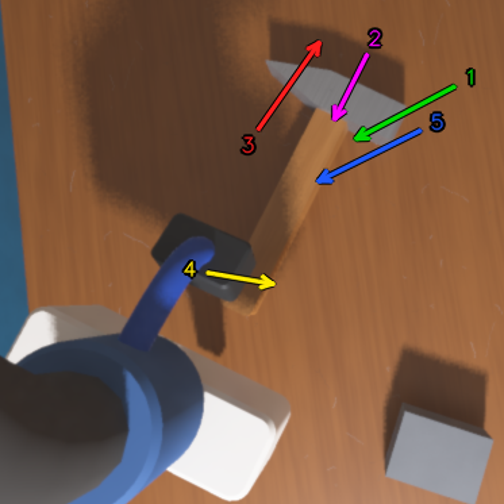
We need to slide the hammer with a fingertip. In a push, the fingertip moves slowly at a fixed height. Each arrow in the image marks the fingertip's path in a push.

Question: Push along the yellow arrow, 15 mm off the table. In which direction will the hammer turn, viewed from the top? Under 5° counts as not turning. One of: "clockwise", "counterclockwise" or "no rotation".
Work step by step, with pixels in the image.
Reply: The push goes from (208, 272) to (272, 283).
In the image, it goes mostly right.
The center of mass is at (339, 113).
The push's line passes below the center of mass.
Pushing right, below the center of mass, turns it counterclockwise.
Answer: counterclockwise
